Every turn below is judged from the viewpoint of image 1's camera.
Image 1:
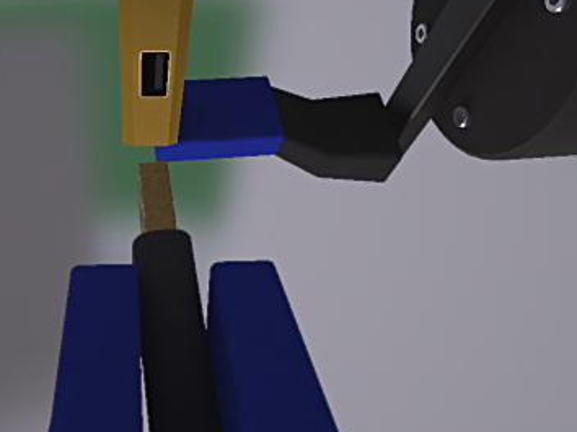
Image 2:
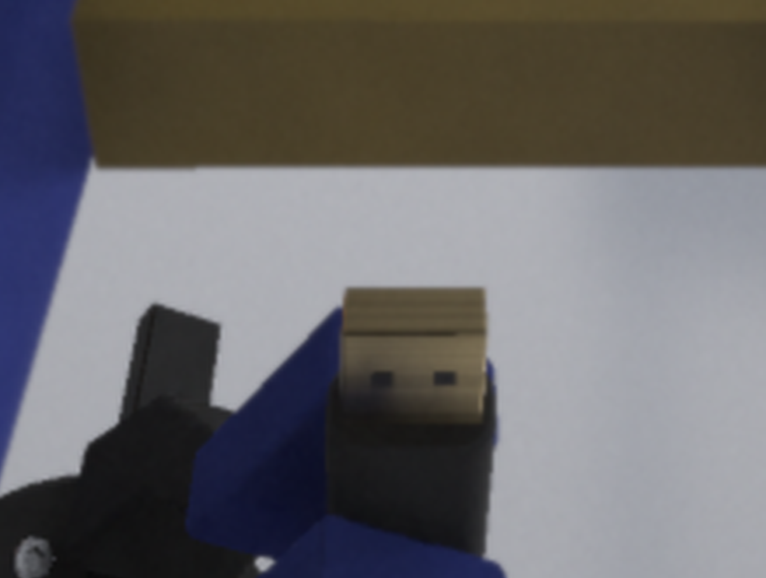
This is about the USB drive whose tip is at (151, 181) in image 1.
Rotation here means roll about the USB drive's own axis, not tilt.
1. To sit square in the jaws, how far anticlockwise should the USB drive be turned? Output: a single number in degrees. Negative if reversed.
0.0
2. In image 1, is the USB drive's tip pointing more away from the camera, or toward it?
away
